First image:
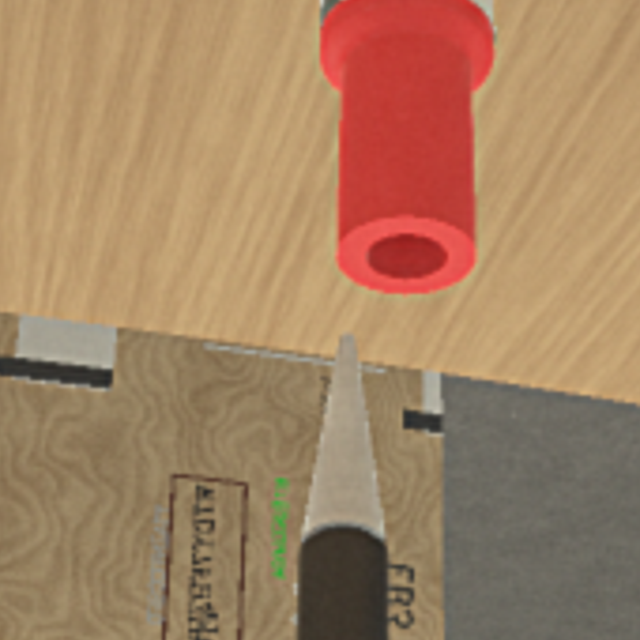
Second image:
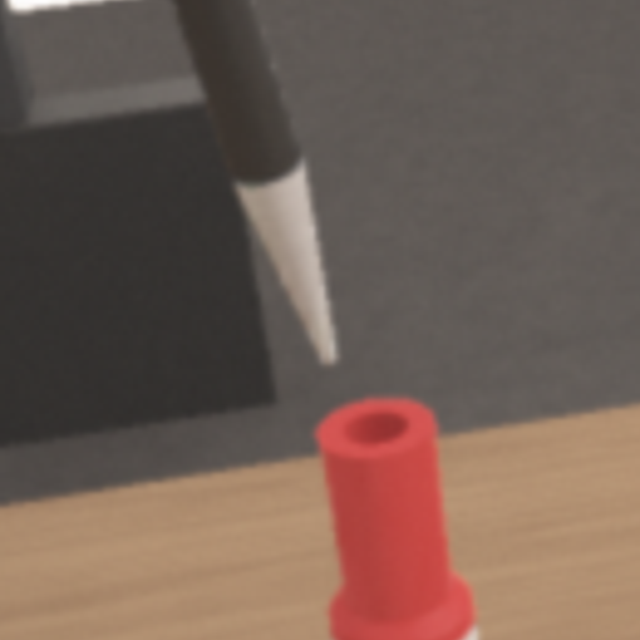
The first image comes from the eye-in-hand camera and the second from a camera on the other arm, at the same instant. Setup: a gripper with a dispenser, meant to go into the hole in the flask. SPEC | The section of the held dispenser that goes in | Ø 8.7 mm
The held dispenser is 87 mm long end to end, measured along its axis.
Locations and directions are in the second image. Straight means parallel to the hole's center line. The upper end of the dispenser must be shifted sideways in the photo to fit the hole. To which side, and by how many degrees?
Right, 8°
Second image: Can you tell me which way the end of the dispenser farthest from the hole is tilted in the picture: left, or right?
Left
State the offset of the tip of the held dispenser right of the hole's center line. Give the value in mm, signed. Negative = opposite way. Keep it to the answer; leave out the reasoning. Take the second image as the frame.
-5.0
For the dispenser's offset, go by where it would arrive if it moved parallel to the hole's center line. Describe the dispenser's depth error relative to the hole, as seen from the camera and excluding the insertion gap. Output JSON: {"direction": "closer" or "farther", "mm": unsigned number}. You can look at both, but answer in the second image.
{"direction": "closer", "mm": 8.5}
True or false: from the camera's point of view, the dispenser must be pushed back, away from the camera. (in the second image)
True
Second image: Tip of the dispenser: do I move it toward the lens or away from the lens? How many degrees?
Toward the lens, 2°
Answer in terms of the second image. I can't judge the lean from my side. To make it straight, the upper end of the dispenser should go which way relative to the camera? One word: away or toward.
away
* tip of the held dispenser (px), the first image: (347, 338)
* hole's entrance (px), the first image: (406, 257)
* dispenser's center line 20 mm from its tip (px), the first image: (344, 487)
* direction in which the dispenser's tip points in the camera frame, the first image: [-0.01, -0.87, 0.50]
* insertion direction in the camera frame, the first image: [0.00, -0.93, 0.36]
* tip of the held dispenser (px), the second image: (329, 359)
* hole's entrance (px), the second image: (376, 427)
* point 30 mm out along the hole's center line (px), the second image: (349, 229)
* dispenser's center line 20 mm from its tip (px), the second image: (285, 224)
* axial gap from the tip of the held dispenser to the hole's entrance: 15.7 mm
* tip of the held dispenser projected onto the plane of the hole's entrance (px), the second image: (345, 462)
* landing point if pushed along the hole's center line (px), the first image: (349, 221)
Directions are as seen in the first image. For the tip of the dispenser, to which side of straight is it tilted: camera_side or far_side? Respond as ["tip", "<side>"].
["tip", "far_side"]
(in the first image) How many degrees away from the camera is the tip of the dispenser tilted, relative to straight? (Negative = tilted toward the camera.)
9°
